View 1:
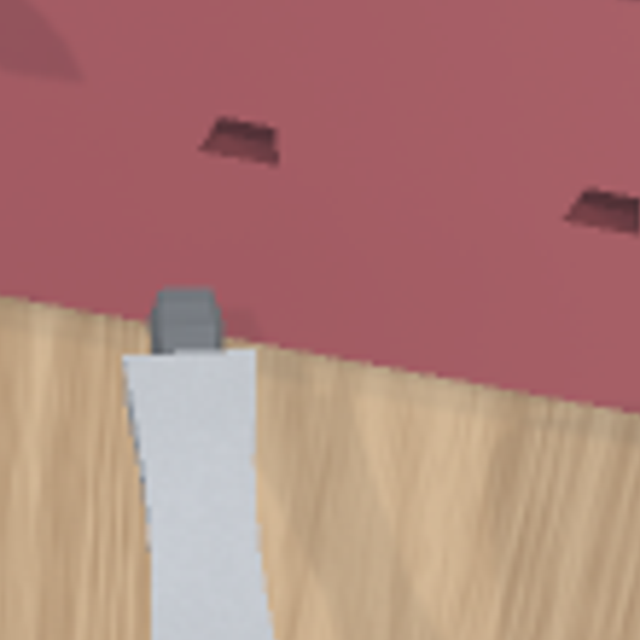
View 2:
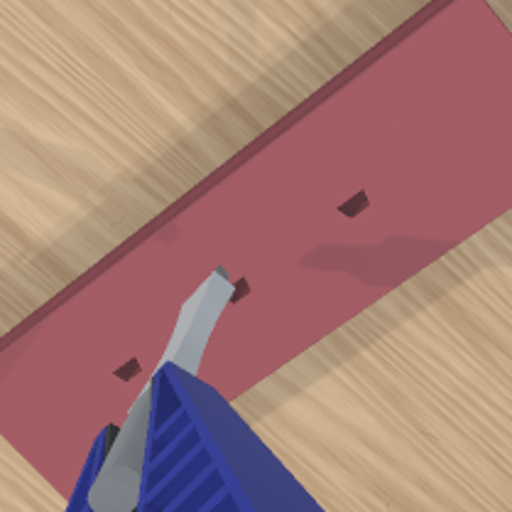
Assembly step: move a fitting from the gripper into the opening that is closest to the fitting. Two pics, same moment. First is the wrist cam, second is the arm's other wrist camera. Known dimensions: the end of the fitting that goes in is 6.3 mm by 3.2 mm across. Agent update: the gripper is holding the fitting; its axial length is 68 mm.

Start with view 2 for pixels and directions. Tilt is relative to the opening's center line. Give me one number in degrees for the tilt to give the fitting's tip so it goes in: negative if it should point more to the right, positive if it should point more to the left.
+10°
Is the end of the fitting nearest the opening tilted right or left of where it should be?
right
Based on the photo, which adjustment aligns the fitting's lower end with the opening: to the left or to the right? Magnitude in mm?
4.5 mm right
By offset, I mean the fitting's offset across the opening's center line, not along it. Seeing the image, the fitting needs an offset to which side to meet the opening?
The right
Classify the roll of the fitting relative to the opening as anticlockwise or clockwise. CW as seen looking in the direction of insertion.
anticlockwise
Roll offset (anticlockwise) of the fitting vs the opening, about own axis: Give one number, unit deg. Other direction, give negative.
12
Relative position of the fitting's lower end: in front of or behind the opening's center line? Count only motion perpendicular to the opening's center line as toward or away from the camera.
in front
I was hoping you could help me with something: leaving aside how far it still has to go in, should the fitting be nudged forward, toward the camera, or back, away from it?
back
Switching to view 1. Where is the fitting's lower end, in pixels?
x=184, y=300
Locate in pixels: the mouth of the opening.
x=243, y=140
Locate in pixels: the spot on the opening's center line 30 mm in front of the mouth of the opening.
x=228, y=361
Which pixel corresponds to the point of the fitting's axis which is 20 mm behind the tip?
x=199, y=483
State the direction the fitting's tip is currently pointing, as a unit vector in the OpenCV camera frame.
[-0.07, -0.65, 0.76]
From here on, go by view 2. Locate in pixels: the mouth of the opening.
x=237, y=291
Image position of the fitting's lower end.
x=217, y=277
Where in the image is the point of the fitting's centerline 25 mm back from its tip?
x=189, y=338
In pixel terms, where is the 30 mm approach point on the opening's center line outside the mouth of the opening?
x=234, y=363
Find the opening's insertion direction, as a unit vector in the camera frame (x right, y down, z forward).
[0.10, -0.28, 0.95]
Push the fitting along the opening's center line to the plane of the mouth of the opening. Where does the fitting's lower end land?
x=219, y=254
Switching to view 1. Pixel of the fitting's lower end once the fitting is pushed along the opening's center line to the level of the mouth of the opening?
x=192, y=220
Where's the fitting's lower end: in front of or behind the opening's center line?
behind
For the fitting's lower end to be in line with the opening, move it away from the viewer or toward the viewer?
toward
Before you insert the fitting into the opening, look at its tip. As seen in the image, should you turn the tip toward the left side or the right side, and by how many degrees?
The right side, 7 degrees
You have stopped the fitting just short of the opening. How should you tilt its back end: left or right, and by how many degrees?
Left, 7°
